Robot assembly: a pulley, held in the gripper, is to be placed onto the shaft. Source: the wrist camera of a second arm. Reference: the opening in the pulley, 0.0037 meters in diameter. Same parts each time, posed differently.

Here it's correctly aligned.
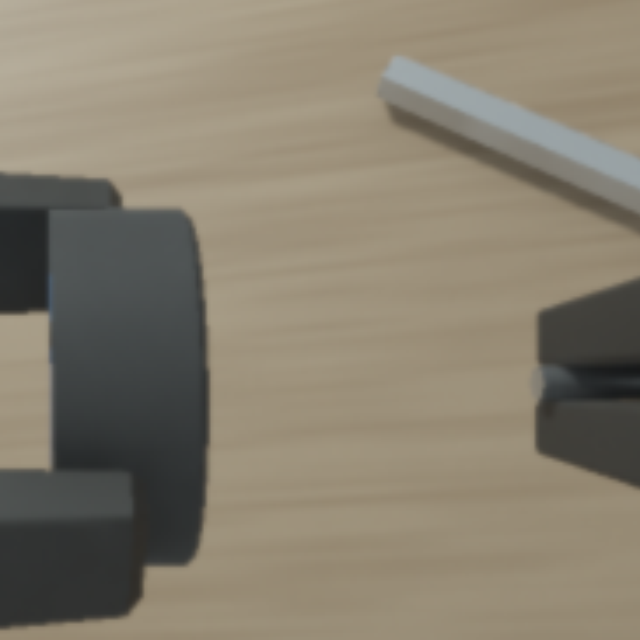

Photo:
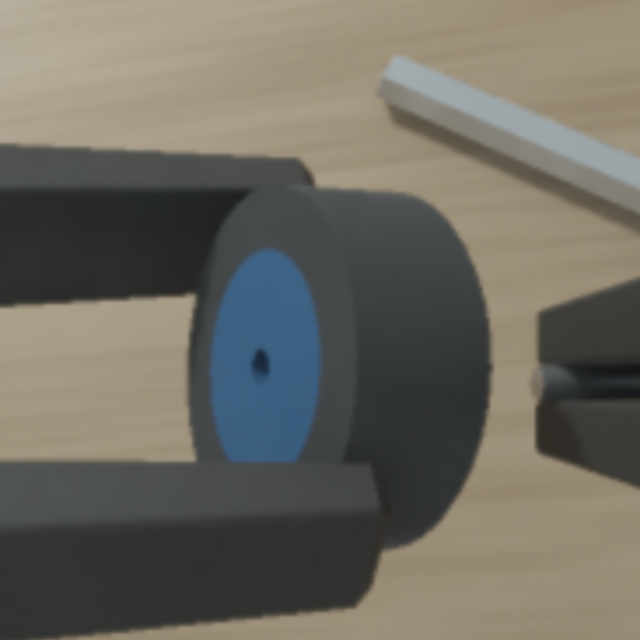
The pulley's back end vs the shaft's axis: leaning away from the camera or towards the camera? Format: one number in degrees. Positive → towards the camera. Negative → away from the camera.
17
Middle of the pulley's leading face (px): (385,371)
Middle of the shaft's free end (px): (536,383)

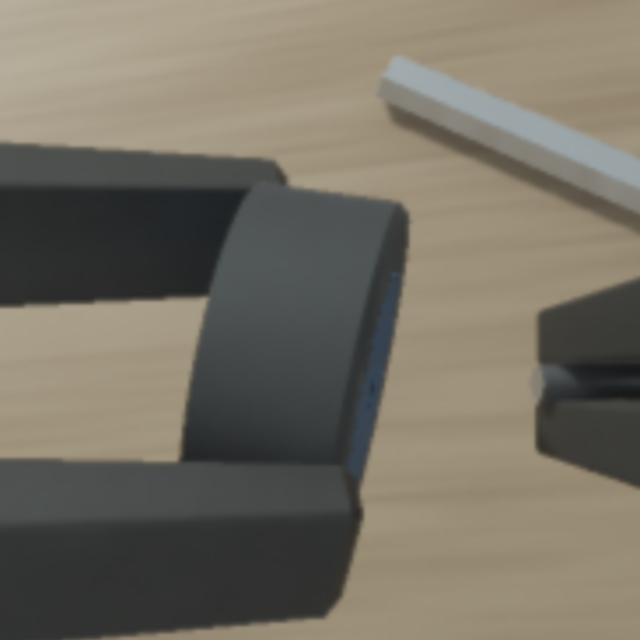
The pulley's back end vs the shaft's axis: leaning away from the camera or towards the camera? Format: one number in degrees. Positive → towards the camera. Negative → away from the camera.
-18
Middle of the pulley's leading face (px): (371,390)
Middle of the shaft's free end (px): (536,383)

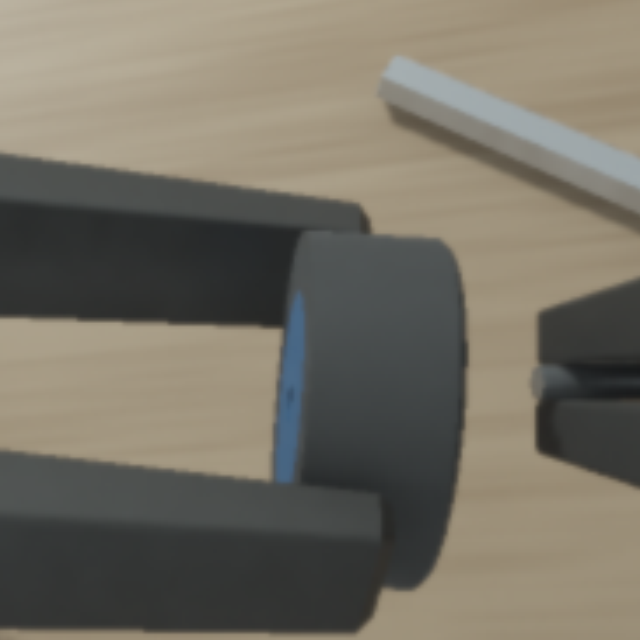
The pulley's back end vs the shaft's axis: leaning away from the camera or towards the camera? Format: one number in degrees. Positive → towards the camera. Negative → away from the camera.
-5
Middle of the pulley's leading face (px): (427,415)
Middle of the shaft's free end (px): (536,383)

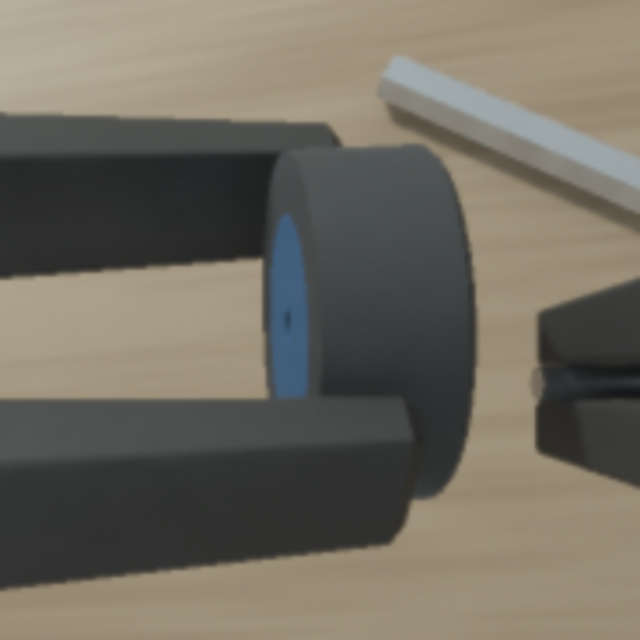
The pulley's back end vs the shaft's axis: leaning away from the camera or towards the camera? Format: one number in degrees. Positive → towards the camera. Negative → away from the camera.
-1
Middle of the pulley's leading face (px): (425,322)
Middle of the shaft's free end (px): (536,383)

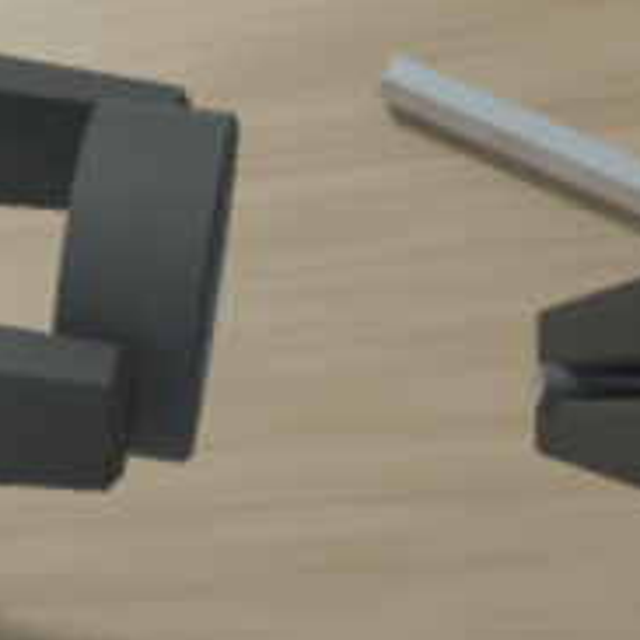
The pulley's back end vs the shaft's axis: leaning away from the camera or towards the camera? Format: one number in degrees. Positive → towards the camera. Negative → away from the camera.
-9
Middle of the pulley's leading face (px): (215,291)
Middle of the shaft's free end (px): (536,383)

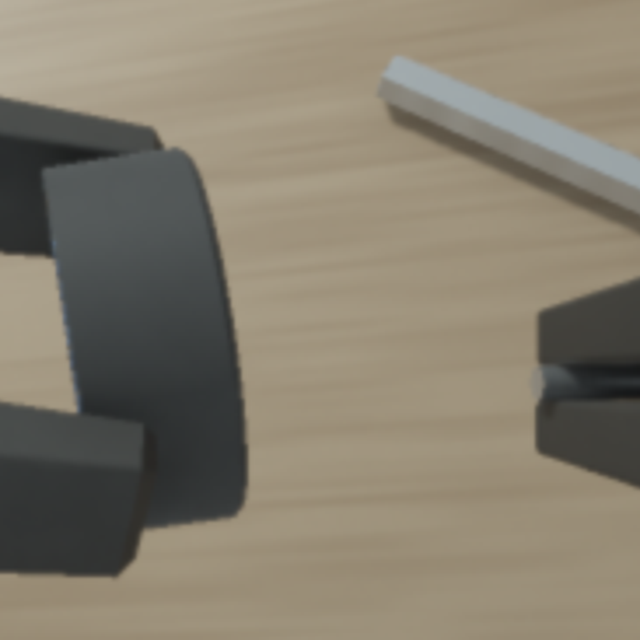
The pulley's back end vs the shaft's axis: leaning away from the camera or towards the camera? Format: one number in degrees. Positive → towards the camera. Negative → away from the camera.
-1
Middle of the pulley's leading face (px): (210,331)
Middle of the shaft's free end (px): (536,383)

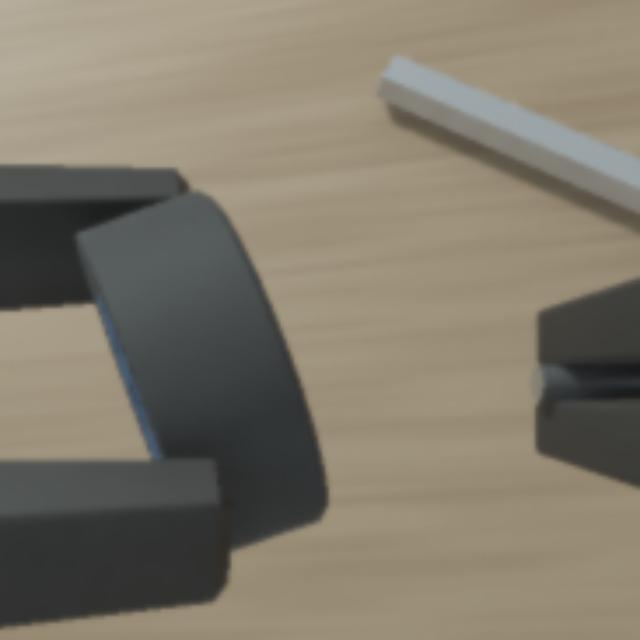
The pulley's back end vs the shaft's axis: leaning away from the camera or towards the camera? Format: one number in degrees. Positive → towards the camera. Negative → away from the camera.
-1
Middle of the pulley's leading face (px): (261,352)
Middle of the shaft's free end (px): (536,383)
